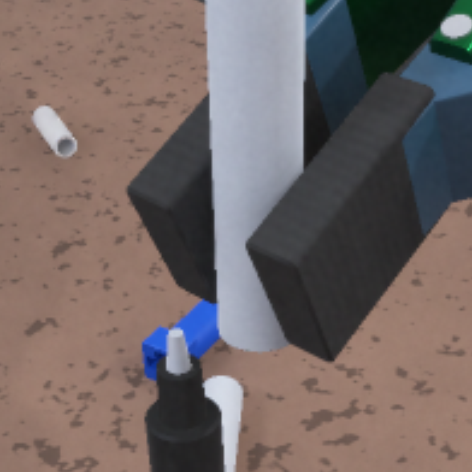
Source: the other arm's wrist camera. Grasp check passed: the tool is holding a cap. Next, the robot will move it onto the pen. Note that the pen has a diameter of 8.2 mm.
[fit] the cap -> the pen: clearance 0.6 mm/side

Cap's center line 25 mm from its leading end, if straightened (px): [255, 190]
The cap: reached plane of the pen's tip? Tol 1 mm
Yes
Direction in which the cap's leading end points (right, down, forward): [0.04, 0.83, 0.56]
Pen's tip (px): [175, 332]
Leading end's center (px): [260, 329]
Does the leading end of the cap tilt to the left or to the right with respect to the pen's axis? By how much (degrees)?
1.0° left
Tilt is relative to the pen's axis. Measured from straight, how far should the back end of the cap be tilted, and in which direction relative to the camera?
2.2°, toward the camera
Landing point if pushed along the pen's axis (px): [260, 333]
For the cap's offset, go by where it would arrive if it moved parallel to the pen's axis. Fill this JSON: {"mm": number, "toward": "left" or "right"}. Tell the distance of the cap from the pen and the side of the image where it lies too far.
{"mm": 13, "toward": "right"}
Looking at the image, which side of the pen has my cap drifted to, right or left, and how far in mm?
Right, 13 mm
